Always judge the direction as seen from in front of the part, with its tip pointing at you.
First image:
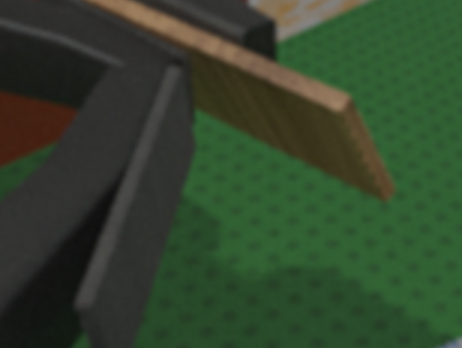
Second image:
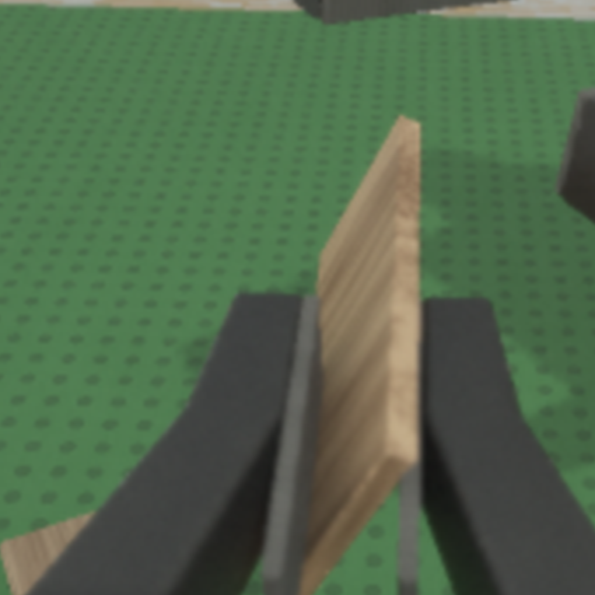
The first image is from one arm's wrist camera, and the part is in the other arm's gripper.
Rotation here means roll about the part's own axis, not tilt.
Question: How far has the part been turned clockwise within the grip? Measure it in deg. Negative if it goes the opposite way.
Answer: -27
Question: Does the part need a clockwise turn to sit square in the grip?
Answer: Yes
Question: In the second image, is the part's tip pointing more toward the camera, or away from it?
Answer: Away
